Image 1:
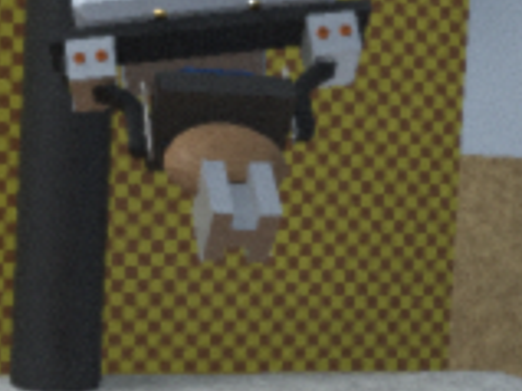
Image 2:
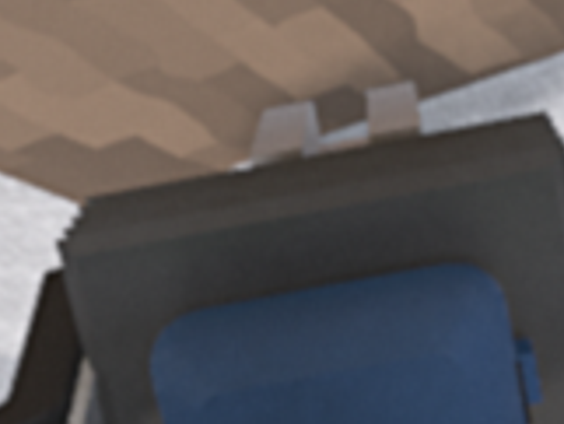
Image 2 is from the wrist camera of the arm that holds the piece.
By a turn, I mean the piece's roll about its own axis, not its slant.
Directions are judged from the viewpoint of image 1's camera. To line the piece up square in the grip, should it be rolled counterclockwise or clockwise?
counterclockwise
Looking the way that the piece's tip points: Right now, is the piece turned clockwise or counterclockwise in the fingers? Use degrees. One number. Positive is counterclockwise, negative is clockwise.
11
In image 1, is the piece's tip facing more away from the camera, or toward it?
toward
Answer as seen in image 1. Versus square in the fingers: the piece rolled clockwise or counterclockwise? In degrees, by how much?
11° clockwise
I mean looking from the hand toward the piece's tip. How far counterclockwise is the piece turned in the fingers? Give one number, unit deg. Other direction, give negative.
11
